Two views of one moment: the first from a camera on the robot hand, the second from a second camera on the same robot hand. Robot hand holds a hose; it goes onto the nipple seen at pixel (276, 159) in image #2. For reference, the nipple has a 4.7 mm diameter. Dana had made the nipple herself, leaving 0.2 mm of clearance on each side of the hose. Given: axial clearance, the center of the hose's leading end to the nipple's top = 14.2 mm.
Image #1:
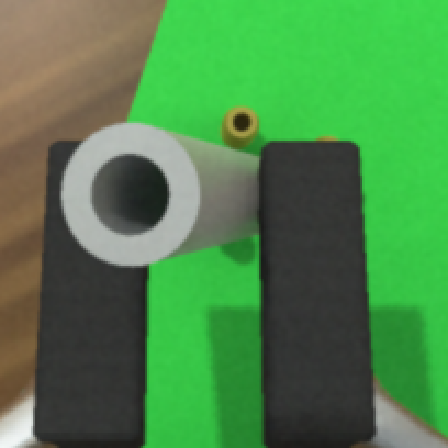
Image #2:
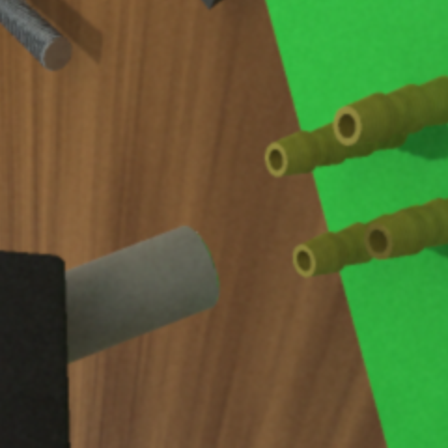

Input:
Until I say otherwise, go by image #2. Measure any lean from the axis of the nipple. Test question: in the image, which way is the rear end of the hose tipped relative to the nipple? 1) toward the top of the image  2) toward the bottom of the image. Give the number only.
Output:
2
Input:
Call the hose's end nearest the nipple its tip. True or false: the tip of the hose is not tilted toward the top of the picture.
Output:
False
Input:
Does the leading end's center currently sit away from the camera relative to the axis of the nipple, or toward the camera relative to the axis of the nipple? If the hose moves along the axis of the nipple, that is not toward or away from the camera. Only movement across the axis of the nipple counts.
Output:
Toward
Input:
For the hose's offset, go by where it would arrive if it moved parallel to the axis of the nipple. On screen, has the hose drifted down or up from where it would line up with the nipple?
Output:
Down
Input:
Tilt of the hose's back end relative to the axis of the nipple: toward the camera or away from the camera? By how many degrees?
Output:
10 degrees away
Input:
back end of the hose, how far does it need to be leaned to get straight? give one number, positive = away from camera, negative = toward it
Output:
-10°
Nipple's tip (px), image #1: (241, 122)
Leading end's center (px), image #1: (244, 196)
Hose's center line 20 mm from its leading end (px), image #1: (208, 195)
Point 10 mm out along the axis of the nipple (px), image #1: (245, 114)
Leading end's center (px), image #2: (199, 266)
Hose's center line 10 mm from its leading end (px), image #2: (109, 300)
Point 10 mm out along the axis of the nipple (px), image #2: (198, 181)
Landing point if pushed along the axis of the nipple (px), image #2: (312, 231)
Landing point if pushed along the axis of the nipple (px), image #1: (239, 197)
